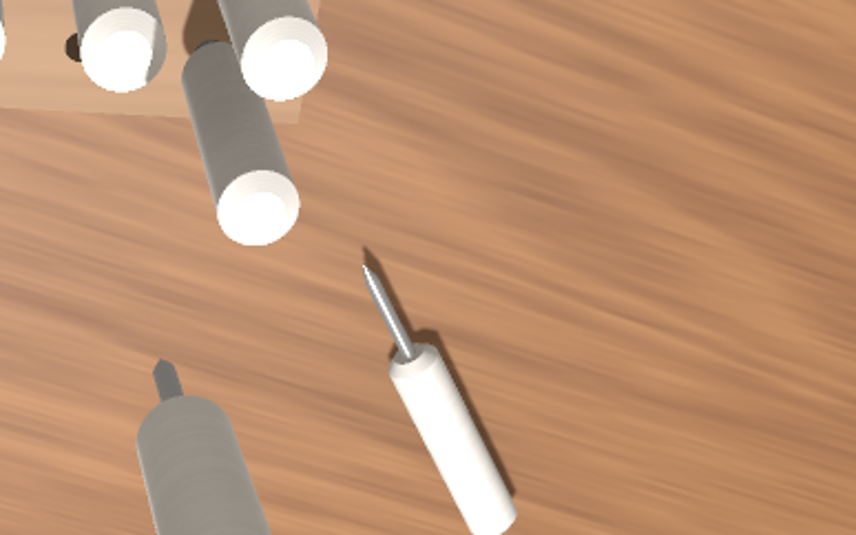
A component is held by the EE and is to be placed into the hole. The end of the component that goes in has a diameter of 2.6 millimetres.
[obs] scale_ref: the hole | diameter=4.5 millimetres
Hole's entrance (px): [80, 47]
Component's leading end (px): [160, 360]
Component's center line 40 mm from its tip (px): [204, 504]
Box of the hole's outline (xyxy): [64, 32, 95, 61]
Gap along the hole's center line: 78.1 mm
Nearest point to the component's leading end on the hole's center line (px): [122, 300]
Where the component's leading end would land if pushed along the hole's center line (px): [110, 97]

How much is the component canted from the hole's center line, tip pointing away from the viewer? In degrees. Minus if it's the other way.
9

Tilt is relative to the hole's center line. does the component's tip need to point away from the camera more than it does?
no

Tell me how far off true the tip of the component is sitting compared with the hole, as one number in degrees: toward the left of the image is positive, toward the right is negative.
2°

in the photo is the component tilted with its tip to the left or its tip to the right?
left

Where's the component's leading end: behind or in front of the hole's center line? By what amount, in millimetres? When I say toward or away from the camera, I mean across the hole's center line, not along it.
Behind, 8.6 mm

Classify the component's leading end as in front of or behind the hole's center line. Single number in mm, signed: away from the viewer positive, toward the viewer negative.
8.6
